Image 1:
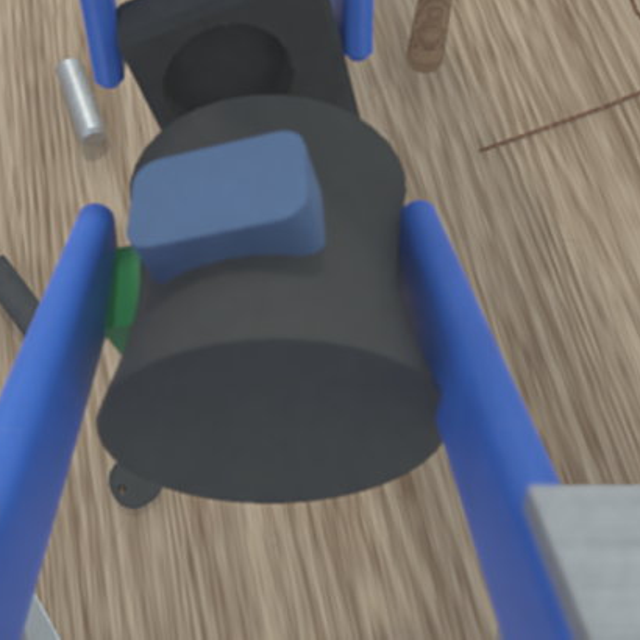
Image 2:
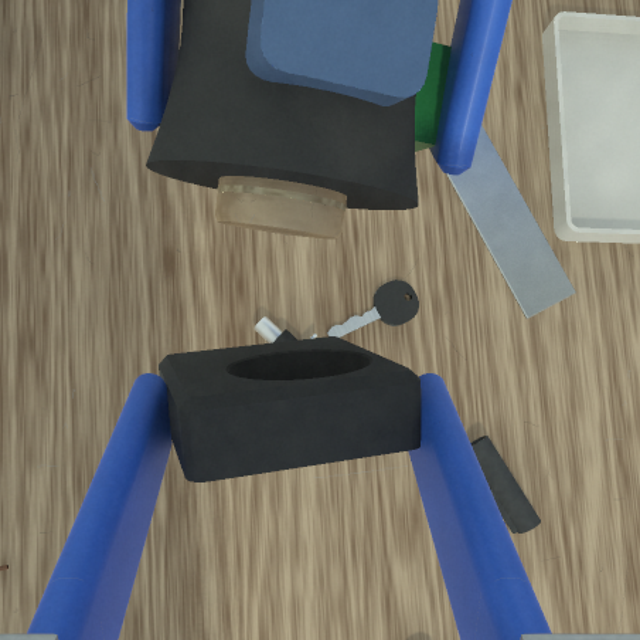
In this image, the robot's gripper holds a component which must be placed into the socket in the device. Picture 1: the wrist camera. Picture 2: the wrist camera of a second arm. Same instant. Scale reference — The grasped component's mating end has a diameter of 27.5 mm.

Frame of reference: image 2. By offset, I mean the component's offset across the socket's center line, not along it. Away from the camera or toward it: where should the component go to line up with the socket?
Toward it
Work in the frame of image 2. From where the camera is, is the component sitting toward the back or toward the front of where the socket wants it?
back
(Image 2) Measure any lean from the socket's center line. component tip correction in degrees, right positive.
12
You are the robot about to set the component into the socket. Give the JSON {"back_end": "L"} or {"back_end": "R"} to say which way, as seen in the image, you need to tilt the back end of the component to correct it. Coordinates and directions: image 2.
{"back_end": "L"}
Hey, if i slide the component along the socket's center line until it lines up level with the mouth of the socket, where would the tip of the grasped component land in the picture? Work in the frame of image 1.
x=241, y=99
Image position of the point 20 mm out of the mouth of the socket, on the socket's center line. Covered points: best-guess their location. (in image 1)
x=245, y=134
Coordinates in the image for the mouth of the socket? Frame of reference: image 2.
x=299, y=363
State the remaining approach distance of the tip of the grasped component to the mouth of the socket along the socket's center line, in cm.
2.84 cm
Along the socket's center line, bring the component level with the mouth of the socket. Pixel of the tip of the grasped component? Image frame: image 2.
x=286, y=359
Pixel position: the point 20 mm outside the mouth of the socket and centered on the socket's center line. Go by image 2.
x=293, y=270
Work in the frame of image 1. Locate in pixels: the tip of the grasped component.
x=267, y=173
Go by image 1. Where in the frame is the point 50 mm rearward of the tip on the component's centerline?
x=271, y=373
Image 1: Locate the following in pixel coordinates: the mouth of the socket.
x=229, y=84
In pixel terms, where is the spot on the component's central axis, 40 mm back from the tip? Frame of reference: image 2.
x=303, y=33
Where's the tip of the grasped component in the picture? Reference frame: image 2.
x=277, y=230
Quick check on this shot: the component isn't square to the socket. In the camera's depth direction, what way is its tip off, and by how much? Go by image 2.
Toward the camera, 4°
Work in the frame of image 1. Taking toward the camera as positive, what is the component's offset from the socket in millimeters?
-5.4 mm
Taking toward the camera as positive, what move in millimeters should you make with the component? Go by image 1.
5.4 mm
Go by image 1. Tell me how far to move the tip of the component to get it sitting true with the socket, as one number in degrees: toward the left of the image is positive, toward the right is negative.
12°
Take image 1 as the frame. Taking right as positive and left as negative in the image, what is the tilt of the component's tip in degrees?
12°
